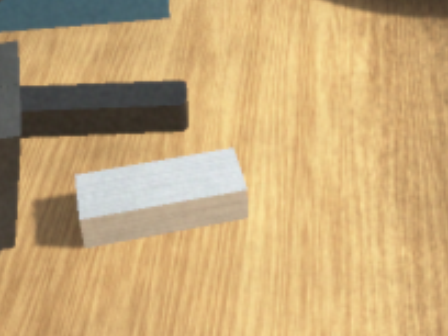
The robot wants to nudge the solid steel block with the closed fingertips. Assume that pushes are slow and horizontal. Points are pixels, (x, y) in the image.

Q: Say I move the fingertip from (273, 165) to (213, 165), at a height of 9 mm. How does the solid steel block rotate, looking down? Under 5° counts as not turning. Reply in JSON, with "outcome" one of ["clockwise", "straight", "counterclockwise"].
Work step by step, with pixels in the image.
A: In the image, it goes mostly left.
The center of mass is at (161, 196).
The push's line passes above the center of mass.
Pushing left, above the center of mass, turns it counterclockwise.
Answer: {"outcome": "counterclockwise"}
